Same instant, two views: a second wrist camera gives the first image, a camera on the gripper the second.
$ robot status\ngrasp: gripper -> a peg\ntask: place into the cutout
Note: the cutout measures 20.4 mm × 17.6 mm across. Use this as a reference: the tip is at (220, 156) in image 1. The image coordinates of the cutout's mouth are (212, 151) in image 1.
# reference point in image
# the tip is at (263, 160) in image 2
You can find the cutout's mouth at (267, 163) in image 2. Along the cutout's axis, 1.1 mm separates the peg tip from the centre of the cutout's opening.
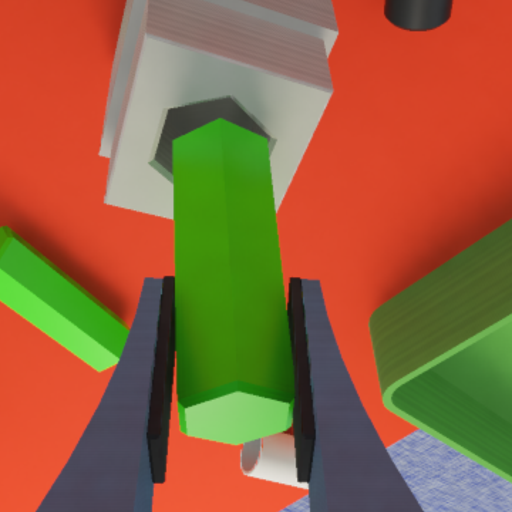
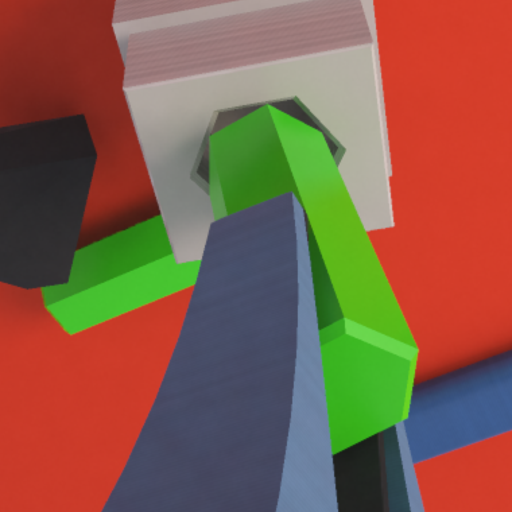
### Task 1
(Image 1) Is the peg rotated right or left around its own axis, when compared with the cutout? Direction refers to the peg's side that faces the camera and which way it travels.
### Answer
Left
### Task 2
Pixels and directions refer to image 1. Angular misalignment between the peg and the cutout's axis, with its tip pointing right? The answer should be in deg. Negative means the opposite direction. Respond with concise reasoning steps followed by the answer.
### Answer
Tip at (220, 156)
30 mm back along its center line: (229, 300)
If it were straight, that would be at (222, 283)
The difference has a component of 6.8 px right
At about 6.95 px/mm, that's 6.8 / 6.95 = 1.0 mm
Its back end leans asin(1.0 / 30) = 2° that way, so its tip points left
Answer: -2
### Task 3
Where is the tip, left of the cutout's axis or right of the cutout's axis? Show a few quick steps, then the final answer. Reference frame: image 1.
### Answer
Tip at (220, 156), cutout at (212, 151)
Gap along the axis ≈ 1.1 mm
Pushed straight in, it lands at (220, 152)
Its miss has a component of 8.0 px right
Scale that way ≈ 5.95 px/mm
Offset = 8.0 / 5.95 = 1.3 mm
Answer: Right
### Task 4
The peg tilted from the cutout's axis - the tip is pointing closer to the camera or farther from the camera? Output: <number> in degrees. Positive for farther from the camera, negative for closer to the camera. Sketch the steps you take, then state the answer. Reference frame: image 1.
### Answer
Tip at (220, 156)
30 mm back along its center line: (229, 300)
If it were straight, that would be at (222, 283)
The difference has a component of 18.3 px farther from the camera
At about 4.84 px/mm, that's 18.3 / 4.84 = 3.8 mm
Its back end leans asin(3.8 / 30) = 7° that way, so its tip points closer to the camera
Answer: -7
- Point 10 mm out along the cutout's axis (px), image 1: (212, 189)
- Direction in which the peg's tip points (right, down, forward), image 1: [-0.08, -0.84, 0.53]
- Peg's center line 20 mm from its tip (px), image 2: (288, 236)
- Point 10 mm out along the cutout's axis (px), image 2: (271, 204)
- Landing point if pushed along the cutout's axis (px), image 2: (263, 156)
